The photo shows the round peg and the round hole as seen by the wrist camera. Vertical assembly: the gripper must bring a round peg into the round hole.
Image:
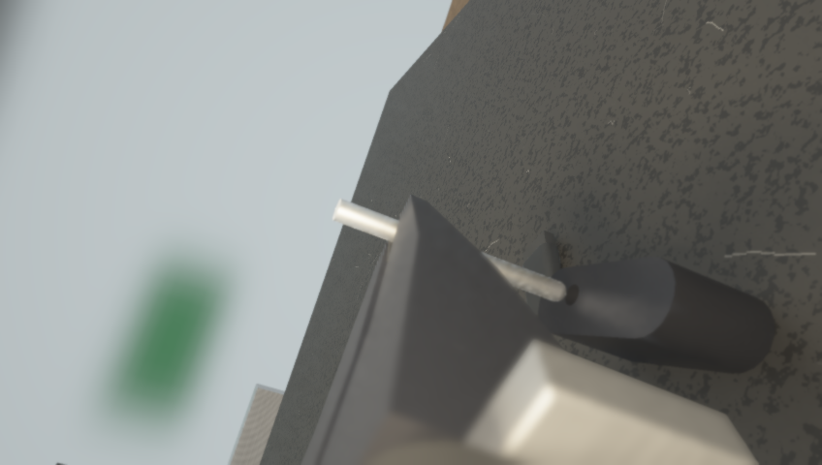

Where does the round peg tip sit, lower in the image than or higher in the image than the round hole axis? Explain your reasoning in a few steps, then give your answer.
Tip at (564, 294), round hole at (572, 294)
Gap along the axis ≈ 1.6 mm
Pushed straight in, it lands at (568, 295)
Its miss has a component of 2.0 px down in the image
Scale that way ≈ 3.3 px/mm
Offset = 2.0 / 3.3 = 0.6 mm
Answer: Lower
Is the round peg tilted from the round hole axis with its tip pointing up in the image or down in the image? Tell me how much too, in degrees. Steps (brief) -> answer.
Tip at (564, 294)
50 mm back along its center line: (415, 238)
If it were straight, that would be at (415, 238)
The difference has a component of 0.0 px down in the image
At about 3.55 px/mm, that's 0.0 / 3.55 = 0.0 mm
Its tail end leans asin(0.0 / 50) = 0° that way
Answer: 0 degrees
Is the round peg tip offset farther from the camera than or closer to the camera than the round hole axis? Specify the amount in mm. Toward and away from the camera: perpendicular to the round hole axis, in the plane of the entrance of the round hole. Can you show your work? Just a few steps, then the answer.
Tip at (564, 294), round hole at (572, 294)
Gap along the axis ≈ 1.6 mm
Pushed straight in, it lands at (568, 295)
Its miss has a component of 3.2 px farther from the camera
Scale that way ≈ 1.79 px/mm
Offset = 3.2 / 1.79 = 1.8 mm
Answer: Farther, 1.8 mm
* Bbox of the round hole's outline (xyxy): [565, 284, 579, 305]
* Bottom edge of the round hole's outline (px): (568, 305)
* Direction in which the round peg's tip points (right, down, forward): [0.90, 0.34, 0.26]
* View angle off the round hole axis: 59 degrees
